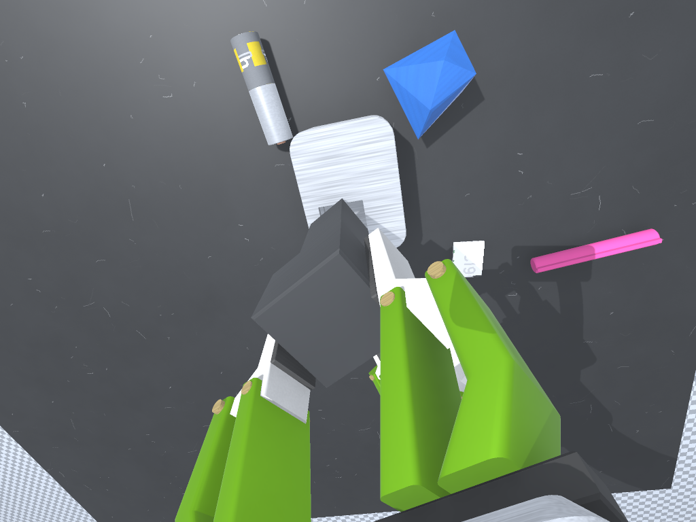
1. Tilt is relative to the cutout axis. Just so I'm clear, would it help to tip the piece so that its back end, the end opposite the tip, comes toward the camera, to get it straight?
No

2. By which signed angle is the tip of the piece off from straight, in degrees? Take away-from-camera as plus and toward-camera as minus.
+5°

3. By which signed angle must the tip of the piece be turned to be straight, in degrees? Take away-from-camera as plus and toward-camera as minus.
-5°

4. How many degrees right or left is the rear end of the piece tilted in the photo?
3° right.

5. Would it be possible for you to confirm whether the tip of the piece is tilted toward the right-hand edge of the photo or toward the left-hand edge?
It is tilted toward the left-hand edge.

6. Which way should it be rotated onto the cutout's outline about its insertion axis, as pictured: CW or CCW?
CW

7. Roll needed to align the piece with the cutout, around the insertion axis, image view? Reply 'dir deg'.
cw 29

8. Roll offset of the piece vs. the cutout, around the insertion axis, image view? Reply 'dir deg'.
ccw 29

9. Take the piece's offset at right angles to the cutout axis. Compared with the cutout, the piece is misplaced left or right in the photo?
Left

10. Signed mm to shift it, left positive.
-3 mm

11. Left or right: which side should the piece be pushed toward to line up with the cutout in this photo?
right
